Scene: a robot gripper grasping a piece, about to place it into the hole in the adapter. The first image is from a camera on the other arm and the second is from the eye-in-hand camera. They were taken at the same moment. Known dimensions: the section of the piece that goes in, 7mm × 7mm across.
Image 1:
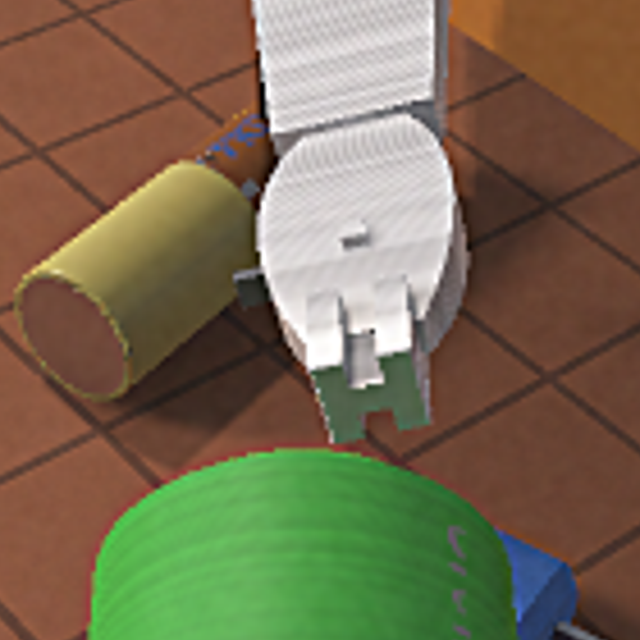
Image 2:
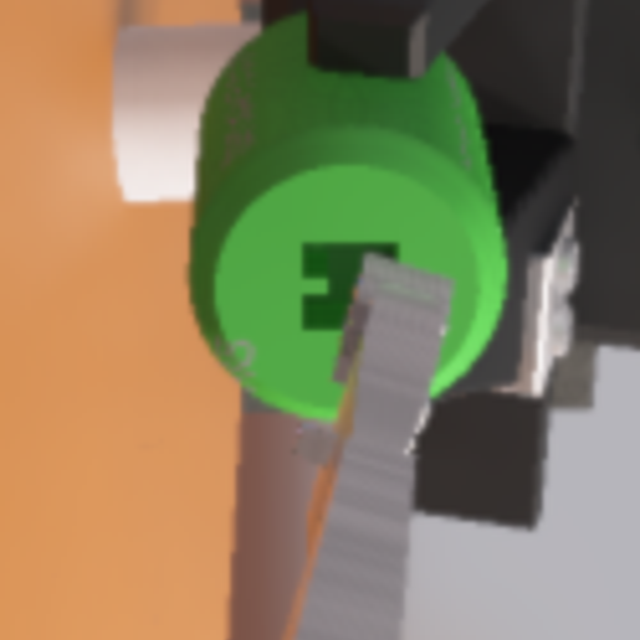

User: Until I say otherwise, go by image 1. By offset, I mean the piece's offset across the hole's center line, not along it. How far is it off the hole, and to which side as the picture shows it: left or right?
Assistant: 4 mm to the right

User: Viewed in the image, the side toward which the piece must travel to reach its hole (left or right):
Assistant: Left

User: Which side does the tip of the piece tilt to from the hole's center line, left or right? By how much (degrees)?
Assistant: right, 0.6°

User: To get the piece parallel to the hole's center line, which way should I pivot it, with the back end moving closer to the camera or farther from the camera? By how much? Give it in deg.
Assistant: closer, 7.9°

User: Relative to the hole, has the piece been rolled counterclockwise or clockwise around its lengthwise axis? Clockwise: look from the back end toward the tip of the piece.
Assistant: clockwise

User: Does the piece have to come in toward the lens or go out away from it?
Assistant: out

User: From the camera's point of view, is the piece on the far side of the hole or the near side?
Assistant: The near side
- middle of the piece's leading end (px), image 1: [370, 398]
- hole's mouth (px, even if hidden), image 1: [311, 560]
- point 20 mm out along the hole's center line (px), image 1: [310, 339]
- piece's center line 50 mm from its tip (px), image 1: [352, 28]
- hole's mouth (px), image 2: [349, 286]
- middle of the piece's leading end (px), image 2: [398, 303]
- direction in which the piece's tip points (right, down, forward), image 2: [0.13, -0.60, 0.79]
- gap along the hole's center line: 11 mm
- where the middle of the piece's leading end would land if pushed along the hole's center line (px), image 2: [391, 241]
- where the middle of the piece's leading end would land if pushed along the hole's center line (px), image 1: [374, 528]

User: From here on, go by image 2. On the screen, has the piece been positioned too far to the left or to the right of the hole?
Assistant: It has been positioned too far to the right.

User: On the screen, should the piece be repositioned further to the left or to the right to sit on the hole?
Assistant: It should be repositioned further to the left.
